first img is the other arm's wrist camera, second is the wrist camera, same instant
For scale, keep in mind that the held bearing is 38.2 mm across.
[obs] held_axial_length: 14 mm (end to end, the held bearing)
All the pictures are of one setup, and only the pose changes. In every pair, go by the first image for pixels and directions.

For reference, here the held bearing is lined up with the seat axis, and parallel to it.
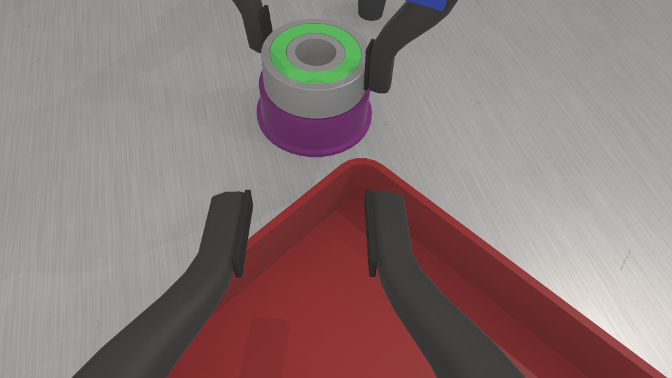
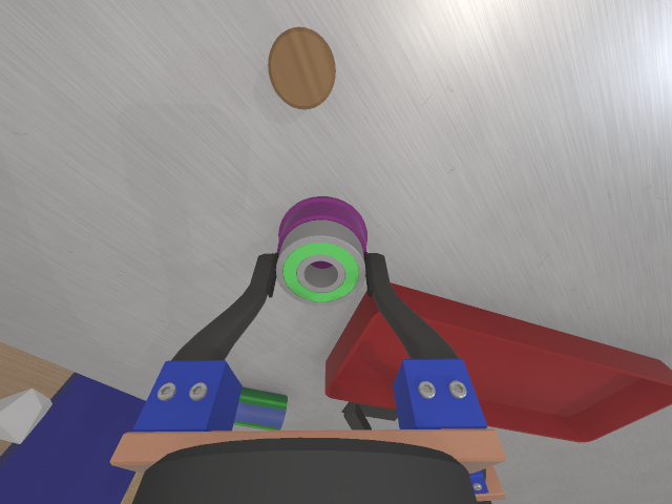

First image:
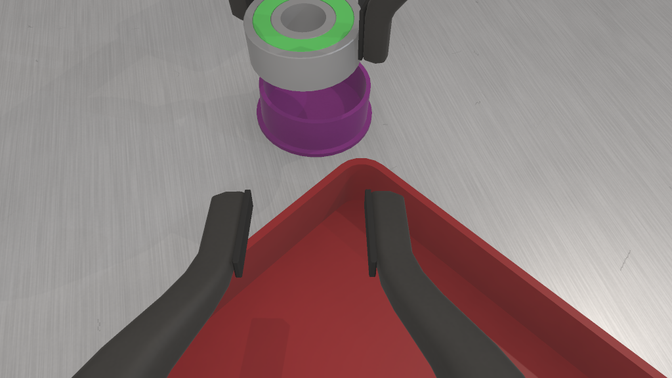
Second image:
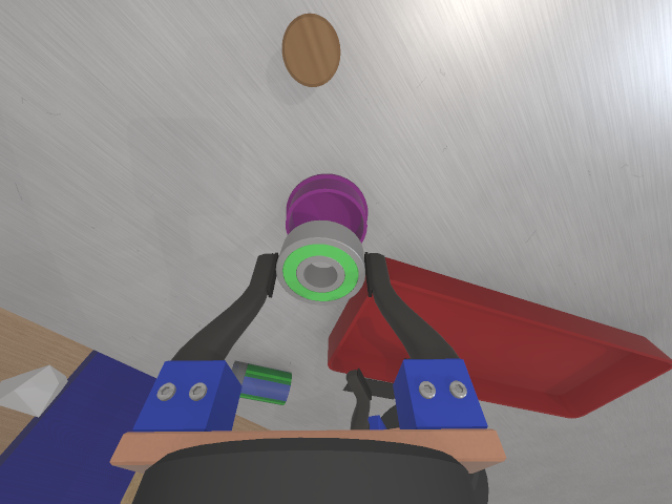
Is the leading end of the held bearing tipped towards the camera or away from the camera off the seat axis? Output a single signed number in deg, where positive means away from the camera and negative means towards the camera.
1

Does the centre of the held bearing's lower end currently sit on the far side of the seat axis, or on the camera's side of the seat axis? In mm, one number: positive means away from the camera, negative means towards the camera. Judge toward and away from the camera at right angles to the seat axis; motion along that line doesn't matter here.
-4

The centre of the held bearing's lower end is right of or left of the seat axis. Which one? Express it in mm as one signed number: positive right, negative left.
-3
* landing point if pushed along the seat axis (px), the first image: [305, 89]
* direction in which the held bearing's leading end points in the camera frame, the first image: [0.00, 0.56, 0.83]

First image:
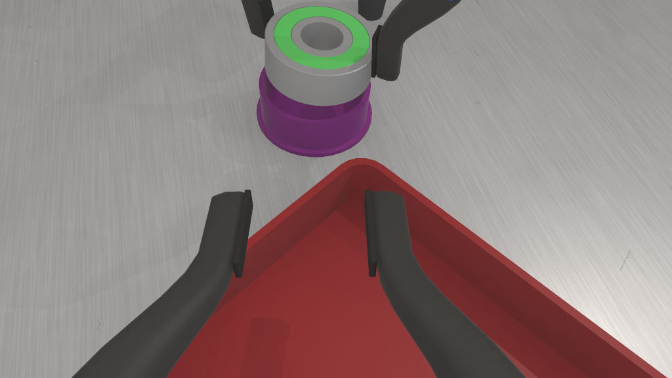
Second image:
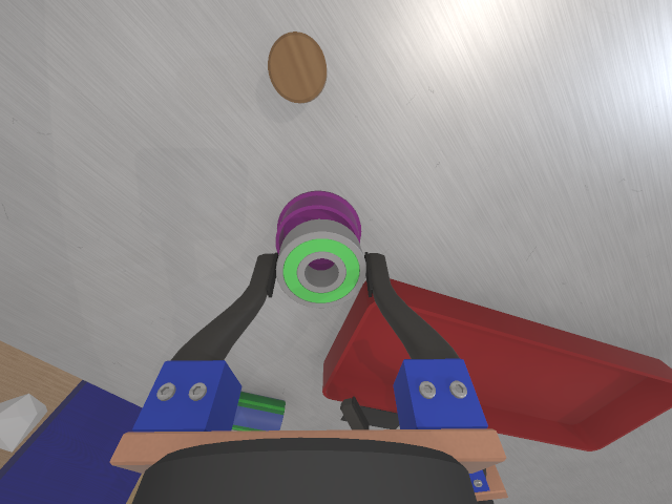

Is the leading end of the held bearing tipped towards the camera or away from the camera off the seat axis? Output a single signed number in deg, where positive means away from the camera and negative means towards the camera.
0

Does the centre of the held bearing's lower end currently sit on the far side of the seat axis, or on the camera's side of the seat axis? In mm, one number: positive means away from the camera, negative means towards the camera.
-2

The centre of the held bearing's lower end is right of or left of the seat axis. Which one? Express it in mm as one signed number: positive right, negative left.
1
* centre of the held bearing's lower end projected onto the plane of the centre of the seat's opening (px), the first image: [318, 85]
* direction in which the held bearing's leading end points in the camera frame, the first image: [-0.11, 0.57, 0.82]

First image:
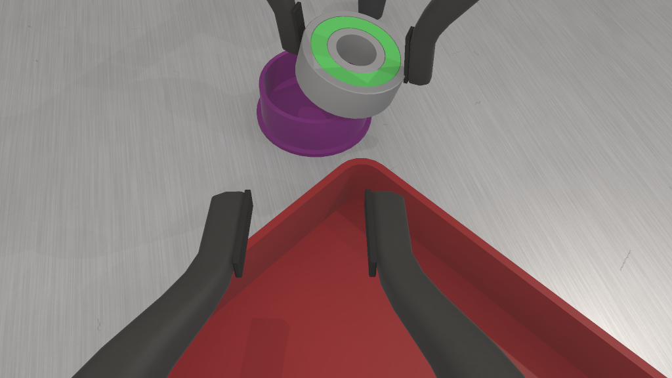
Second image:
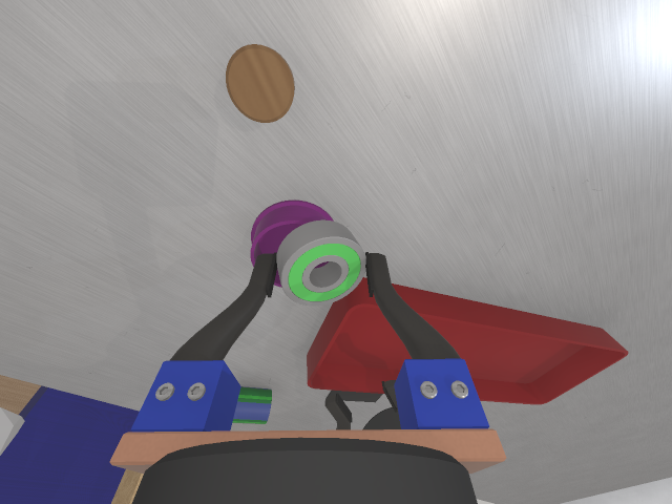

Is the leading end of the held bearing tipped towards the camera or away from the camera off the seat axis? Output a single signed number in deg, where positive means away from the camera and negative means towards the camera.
5

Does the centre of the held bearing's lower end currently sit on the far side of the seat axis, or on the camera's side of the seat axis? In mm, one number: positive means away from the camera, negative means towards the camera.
-1

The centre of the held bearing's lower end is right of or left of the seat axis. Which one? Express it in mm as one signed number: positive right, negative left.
12
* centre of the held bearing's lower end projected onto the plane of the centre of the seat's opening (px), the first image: [345, 84]
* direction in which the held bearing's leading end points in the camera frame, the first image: [-0.24, 0.48, 0.84]

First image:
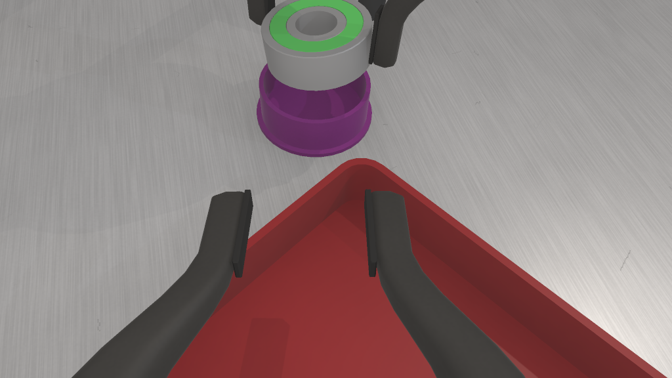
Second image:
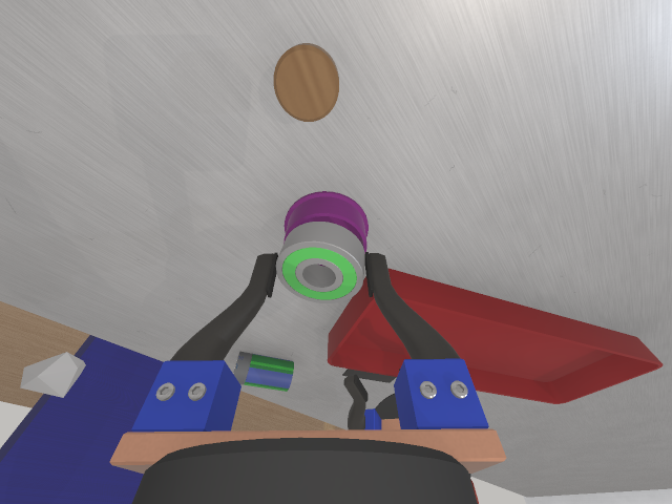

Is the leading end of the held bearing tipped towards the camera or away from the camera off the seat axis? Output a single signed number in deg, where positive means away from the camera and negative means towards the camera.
-3

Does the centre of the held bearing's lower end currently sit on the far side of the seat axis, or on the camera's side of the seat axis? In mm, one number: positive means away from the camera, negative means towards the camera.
4

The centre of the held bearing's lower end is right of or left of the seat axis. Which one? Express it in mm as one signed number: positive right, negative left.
1
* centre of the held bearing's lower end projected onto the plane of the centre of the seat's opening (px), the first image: [318, 75]
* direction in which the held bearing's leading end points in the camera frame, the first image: [0.06, 0.62, 0.78]

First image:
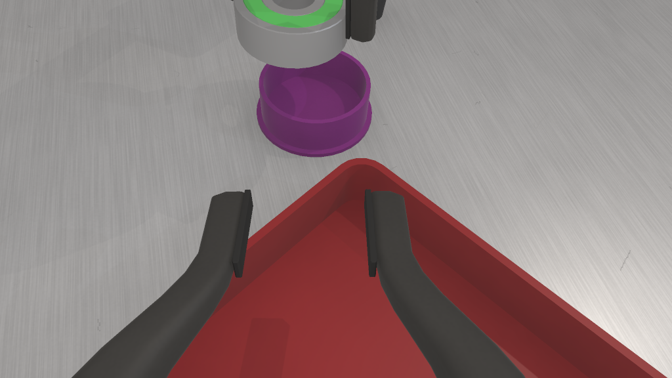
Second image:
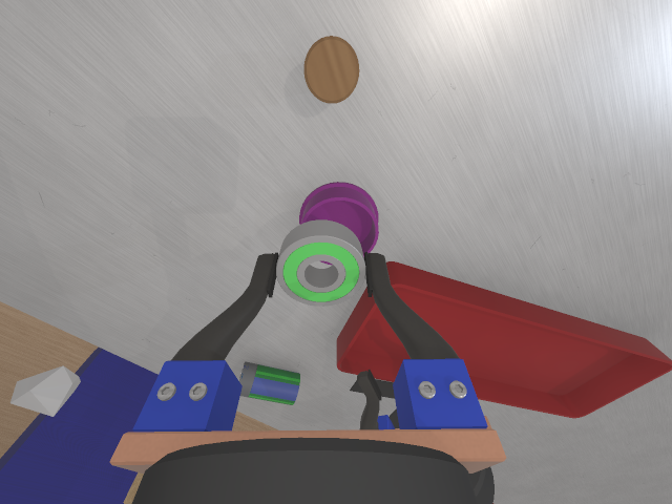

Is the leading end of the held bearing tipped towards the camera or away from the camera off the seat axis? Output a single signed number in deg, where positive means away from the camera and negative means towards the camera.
0

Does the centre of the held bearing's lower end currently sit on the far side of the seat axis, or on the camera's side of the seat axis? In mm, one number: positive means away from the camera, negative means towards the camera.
4

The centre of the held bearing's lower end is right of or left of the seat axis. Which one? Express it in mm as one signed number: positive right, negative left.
-8
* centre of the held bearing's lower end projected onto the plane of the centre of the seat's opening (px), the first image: [294, 75]
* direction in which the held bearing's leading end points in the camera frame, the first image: [-0.08, 0.57, 0.82]
